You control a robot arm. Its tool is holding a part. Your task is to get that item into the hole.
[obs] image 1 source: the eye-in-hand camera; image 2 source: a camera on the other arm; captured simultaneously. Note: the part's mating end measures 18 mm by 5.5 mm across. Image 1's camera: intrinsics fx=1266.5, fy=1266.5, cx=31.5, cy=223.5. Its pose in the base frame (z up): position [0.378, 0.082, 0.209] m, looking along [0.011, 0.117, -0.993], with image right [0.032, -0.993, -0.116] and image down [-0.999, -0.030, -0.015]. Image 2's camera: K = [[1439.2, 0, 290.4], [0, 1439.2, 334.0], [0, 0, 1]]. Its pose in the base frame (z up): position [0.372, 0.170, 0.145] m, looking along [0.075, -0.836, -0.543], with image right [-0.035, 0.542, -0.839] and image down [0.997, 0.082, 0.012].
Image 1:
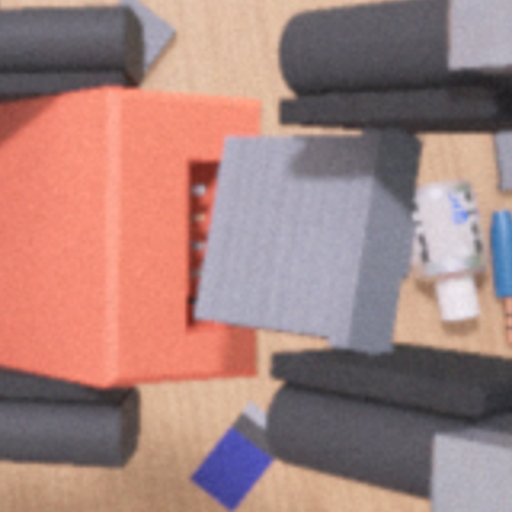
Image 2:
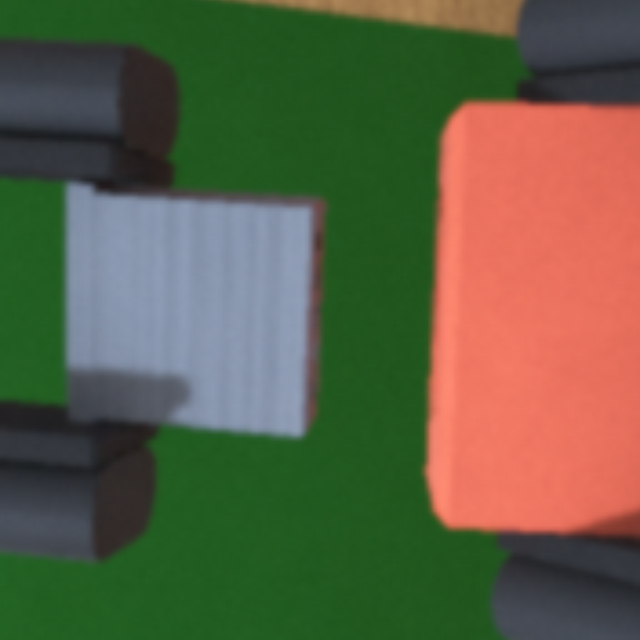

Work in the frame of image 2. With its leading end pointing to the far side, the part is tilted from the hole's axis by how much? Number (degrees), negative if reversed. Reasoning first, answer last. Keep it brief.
If it were straight, the part would be seen about 93° from end-on
It's seen about 99° from end-on
Its rear end leans 99 - 93 = 6° to the far side, so its leading end points to the near side
Answer: -6

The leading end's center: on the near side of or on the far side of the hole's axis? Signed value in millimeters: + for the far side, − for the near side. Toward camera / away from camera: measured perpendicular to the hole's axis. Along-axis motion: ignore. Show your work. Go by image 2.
Image 2: leading end at (315, 316), hole at (437, 299)
Image 1: leading end at (227, 231), hole at (209, 246)
Let g be the gap along the axis, d the offset away from image 2's camera, and s the offset downward in image 2
s ≈ 1.8 mm
In image 2 it looks 9.5 mm out along the axis: 1.0 g + 0.04 d = 9.5
In image 1 it looks 1.7 mm out along the axis: 0.62 g + 0.79 d - 0.05 s = 1.7
Solving: g = 9.7 mm, d = -5.4 mm
Answer: -5.4

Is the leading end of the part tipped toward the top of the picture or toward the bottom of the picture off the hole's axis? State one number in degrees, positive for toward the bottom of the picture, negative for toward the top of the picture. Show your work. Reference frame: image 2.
Leading end at (315, 316)
10 mm back along its center line: (191, 307)
If it were straight, that would be at (189, 312)
The difference has a component of 4.4 px toward the top of the picture
At about 12.61 px/mm, that's 4.4 / 12.61 = 0.3 mm
Its rear end leans asin(0.3 / 10) = 2° that way, so its leading end points toward the bottom of the picture
Answer: 2

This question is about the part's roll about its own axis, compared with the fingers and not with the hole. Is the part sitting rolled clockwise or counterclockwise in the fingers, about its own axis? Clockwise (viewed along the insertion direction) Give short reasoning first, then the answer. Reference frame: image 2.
Across its leading end, its midline runs from (311, 426) to (320, 203)
Square in the fingers, that would run from (307, 430) to (323, 202)
So it's rolled about 11° clockwise
Answer: clockwise

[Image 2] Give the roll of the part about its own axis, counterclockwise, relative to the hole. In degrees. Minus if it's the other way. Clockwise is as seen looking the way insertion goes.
-11

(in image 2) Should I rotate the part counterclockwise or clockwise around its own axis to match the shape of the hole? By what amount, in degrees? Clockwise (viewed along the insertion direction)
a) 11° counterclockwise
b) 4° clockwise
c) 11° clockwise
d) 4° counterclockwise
a

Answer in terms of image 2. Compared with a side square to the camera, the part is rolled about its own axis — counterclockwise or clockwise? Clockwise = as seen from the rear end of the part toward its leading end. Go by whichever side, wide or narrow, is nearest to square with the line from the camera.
clockwise

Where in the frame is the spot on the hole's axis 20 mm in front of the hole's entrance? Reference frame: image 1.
(342, 250)

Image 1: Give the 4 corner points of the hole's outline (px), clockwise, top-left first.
(187, 158), (233, 160), (231, 331), (185, 333)

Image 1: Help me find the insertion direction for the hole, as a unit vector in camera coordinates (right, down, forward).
[-0.50, -0.01, 0.87]

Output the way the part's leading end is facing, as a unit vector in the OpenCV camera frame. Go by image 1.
[-0.59, -0.04, 0.81]

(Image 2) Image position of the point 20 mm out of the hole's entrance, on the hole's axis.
(194, 290)

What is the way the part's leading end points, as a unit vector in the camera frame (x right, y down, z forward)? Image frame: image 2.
[0.98, 0.08, -0.17]

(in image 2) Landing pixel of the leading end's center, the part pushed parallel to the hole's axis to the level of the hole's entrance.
(439, 321)

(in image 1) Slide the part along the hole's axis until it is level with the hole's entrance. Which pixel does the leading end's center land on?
(169, 230)

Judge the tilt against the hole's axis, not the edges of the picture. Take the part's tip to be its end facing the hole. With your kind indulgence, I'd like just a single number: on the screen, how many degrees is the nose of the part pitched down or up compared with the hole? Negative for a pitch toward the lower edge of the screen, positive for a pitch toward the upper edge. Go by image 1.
+2°

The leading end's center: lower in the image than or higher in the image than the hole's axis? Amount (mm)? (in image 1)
1.5 mm higher

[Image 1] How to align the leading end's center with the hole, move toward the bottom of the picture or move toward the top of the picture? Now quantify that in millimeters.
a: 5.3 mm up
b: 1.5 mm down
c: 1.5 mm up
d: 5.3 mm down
b
